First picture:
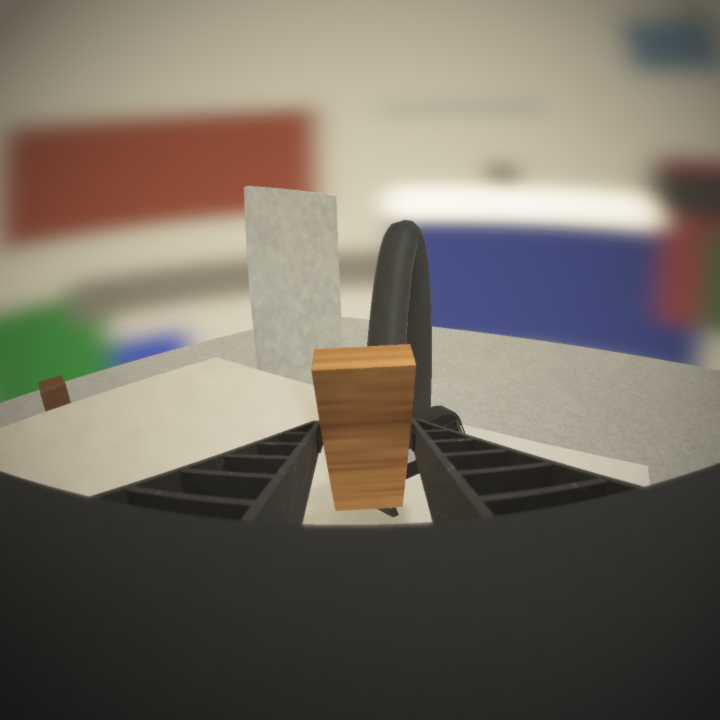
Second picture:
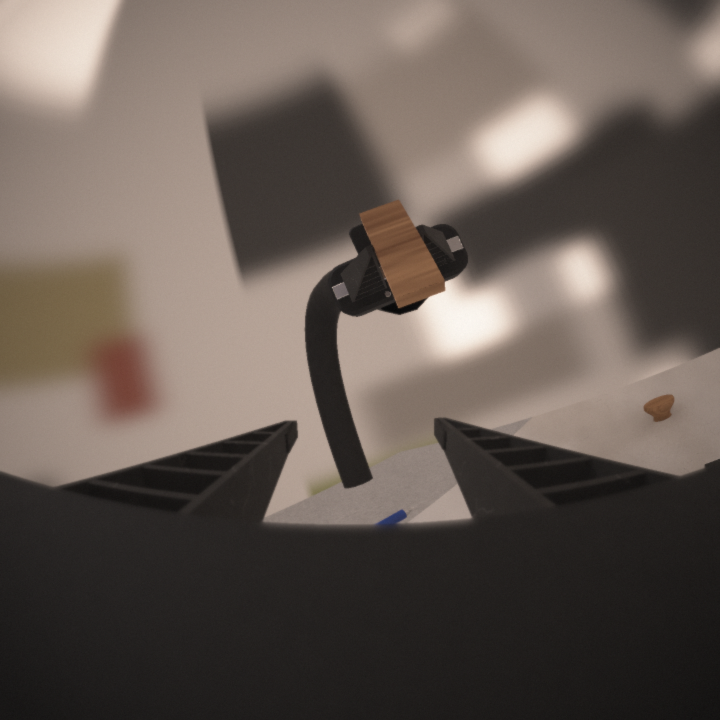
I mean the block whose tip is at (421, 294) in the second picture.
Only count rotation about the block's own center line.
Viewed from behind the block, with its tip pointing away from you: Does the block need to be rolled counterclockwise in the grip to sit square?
no
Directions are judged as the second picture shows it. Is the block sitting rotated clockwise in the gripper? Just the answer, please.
yes
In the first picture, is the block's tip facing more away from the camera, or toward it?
away
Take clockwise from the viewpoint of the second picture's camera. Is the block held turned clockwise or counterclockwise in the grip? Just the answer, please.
clockwise
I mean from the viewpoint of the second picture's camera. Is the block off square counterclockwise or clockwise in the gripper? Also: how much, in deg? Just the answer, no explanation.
clockwise, 2°
